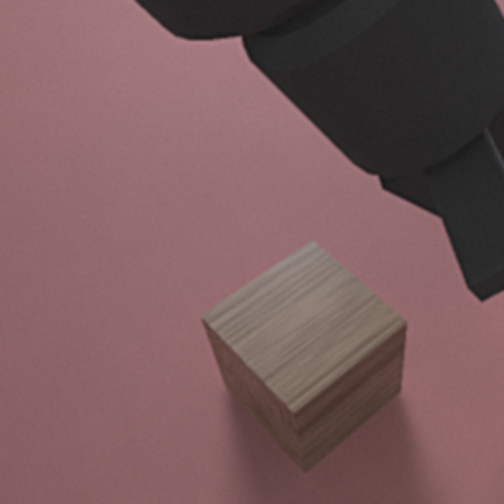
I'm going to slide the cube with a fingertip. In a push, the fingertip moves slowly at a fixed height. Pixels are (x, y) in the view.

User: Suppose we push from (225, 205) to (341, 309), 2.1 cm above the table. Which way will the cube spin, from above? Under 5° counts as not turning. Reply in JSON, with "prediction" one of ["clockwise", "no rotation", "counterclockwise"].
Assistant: {"prediction": "clockwise"}
